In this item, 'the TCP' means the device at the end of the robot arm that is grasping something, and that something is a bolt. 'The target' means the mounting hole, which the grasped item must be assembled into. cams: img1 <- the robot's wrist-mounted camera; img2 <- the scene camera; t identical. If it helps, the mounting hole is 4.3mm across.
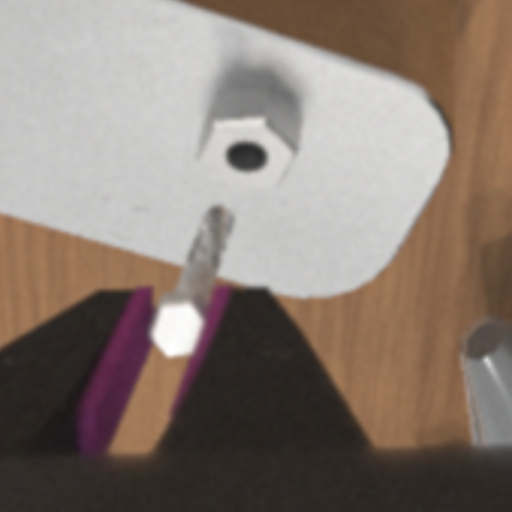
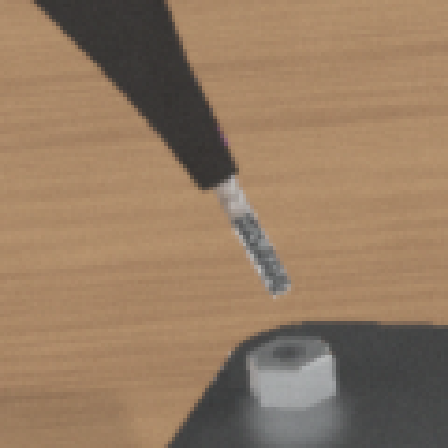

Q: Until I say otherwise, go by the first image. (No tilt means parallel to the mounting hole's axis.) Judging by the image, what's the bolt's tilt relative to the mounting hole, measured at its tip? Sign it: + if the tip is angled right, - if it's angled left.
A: 4°
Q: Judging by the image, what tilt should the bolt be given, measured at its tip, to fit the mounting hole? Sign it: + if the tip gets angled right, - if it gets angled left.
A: -4°
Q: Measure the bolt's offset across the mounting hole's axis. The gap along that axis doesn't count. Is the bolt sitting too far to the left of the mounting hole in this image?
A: Yes
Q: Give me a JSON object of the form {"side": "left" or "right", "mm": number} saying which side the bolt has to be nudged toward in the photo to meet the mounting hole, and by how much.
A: {"side": "right", "mm": 1.5}
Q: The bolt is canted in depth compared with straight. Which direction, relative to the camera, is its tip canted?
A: Away from the camera
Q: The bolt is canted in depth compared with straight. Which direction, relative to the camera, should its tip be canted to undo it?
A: Toward the camera
